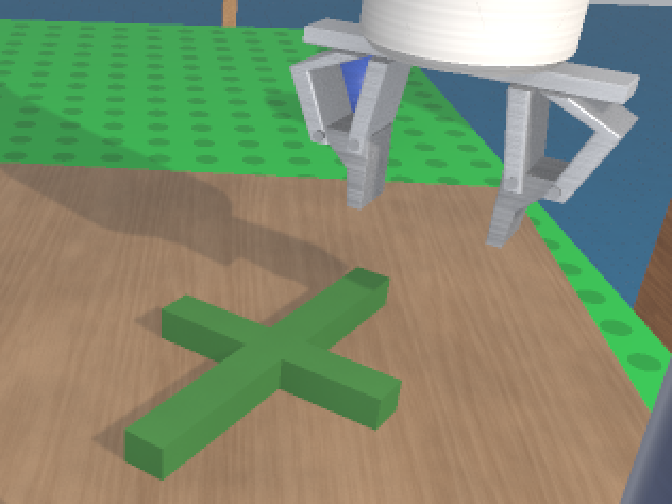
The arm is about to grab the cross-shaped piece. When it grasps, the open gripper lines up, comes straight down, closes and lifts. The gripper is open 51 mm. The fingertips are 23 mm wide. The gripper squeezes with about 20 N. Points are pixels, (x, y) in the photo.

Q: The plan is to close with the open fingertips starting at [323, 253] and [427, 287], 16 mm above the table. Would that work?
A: No.
